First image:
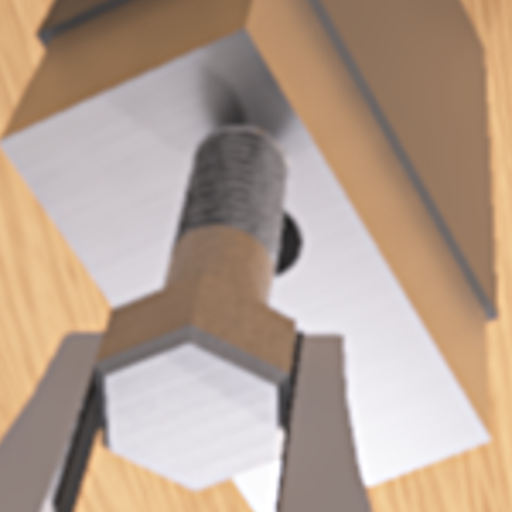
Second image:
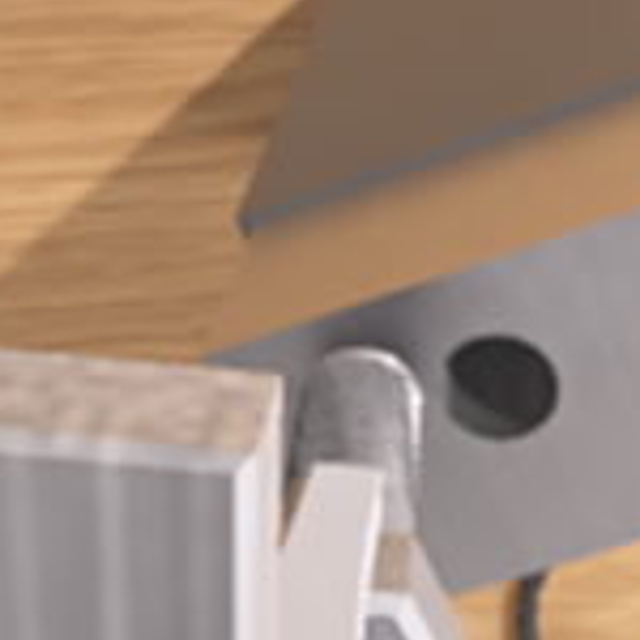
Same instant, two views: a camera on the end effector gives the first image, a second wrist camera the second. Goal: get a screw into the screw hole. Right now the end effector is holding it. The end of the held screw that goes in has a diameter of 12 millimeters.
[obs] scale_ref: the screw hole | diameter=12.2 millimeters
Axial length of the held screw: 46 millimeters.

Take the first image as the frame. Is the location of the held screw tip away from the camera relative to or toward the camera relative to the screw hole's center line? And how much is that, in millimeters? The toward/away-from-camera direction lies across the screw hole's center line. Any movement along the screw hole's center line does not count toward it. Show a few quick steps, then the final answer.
The first image: tip at (241, 164), screw hole at (255, 240)
The second image: tip at (360, 399), screw hole at (498, 388)
Let g be the gap along the axis, d the offset away from the first image's camera, and s the offset to the right in the first image
s ≈ -3.6 mm
In the first image it looks -8.7 mm out along the axis: 0.54 g + 0.84 d + 0.01 s = -8.7
In the second image it looks -13.2 mm across the axis (right is positive): 0.98 d + 0.2 s = -13.2
Solving: g = 3.8 mm, d = -12.7 mm
So: 12.7 mm toward
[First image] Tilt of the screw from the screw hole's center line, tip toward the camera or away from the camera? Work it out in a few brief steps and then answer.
Tip at (241, 164)
30 mm back along its center line: (211, 318)
If it were straight, that would be at (209, 304)
The difference has a component of 14.1 px away from the camera
At about 7.8 px/mm, that's 14.1 / 7.8 = 1.8 mm
Its tail end leans asin(1.8 / 30) = 3° that way, so its tip points toward the camera
So: toward
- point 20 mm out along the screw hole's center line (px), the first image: (237, 331)
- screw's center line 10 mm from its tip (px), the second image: (354, 453)
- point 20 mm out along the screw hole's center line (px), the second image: (484, 497)
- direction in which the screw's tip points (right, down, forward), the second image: [-0.03, -0.52, 0.85]
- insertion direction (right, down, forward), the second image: [0.04, -0.52, 0.86]
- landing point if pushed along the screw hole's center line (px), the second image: (365, 380)
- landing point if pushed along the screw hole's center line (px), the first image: (245, 149)
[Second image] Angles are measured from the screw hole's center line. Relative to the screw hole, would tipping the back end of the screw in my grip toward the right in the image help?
No
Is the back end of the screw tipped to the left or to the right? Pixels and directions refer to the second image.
right
